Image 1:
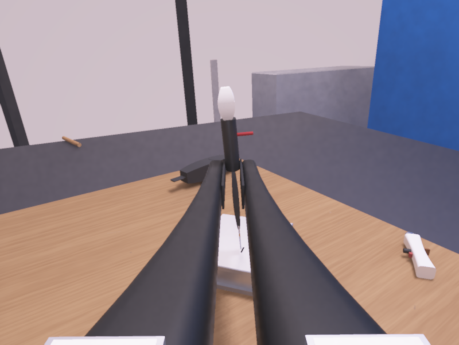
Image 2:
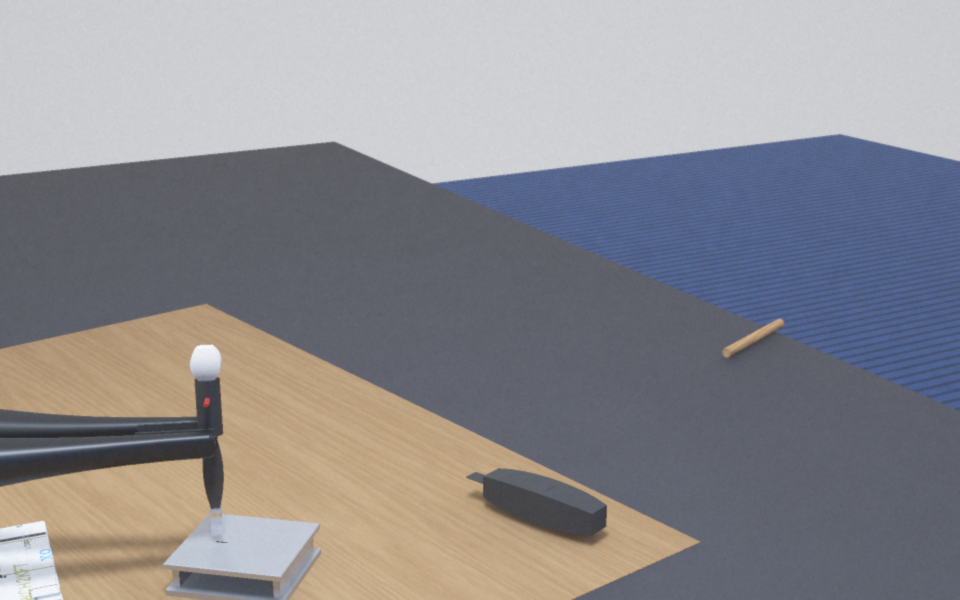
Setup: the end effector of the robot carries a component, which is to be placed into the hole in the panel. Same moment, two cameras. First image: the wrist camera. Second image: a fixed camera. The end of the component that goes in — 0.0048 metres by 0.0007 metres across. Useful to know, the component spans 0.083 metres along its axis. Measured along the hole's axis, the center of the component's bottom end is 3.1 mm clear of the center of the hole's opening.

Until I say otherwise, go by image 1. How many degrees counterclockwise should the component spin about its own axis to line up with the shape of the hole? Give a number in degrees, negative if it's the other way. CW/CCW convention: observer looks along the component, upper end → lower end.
-19

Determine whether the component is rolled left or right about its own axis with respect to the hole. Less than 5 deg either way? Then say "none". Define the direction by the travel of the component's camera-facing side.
Right

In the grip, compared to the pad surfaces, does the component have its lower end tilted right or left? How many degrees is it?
Right, 5 deg

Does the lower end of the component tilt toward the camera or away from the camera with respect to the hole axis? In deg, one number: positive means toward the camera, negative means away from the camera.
0

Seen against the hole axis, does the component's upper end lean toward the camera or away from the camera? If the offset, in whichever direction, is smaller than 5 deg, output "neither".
neither

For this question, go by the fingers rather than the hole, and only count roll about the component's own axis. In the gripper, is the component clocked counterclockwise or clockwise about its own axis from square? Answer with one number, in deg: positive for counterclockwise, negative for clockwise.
0

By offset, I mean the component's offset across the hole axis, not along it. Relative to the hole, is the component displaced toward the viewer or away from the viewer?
Toward the viewer

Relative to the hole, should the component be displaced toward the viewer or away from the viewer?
Away from the viewer

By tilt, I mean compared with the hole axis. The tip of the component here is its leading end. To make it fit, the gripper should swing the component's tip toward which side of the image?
Left

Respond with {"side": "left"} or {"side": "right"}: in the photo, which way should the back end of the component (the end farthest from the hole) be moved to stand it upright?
{"side": "right"}

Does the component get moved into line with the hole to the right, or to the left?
right

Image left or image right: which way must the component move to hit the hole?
Image right
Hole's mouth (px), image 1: (242, 249)
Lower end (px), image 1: (240, 246)
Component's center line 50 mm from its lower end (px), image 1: (232, 159)
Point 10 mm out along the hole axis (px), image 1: (241, 234)
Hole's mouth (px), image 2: (221, 542)
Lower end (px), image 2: (217, 534)
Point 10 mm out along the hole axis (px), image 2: (219, 520)
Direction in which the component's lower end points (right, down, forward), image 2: [0.01, 0.97, 0.25]
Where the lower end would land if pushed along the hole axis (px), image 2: (218, 541)
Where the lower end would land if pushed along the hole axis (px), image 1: (240, 251)

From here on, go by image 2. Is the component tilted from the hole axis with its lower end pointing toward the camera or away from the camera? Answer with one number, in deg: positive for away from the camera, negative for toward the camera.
-3

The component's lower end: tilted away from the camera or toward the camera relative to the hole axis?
Toward
